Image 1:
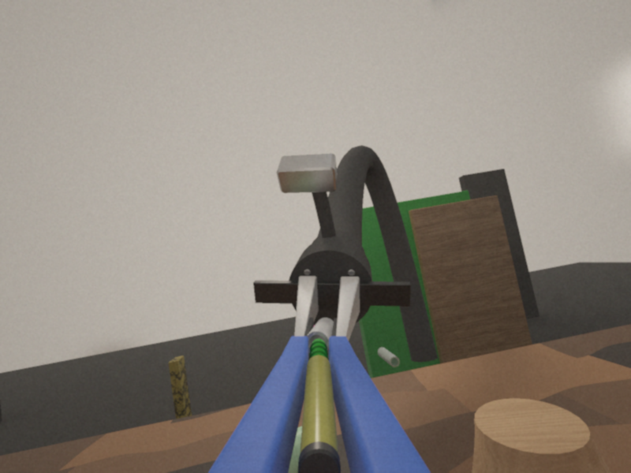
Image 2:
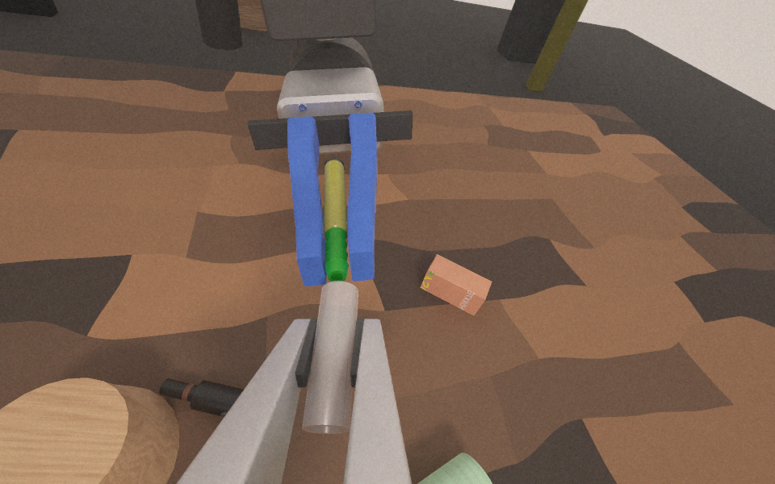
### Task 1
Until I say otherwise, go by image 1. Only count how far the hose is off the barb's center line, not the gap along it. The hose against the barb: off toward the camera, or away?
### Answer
away
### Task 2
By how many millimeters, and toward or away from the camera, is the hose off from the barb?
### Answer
1.2 mm away from the camera.
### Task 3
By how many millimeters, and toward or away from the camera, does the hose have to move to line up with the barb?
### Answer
1.2 mm toward the camera.
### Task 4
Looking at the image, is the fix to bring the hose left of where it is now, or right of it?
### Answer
The fix is to bring it right.
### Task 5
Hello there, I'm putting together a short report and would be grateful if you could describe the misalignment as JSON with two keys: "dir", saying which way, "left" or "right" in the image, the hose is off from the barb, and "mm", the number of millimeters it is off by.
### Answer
{"dir": "left", "mm": 0.9}
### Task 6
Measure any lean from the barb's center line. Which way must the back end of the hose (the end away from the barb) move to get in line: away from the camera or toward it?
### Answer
Toward it
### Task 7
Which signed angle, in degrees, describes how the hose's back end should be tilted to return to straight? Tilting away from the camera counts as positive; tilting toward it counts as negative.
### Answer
-8°
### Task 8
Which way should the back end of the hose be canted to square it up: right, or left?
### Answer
It should be canted left.
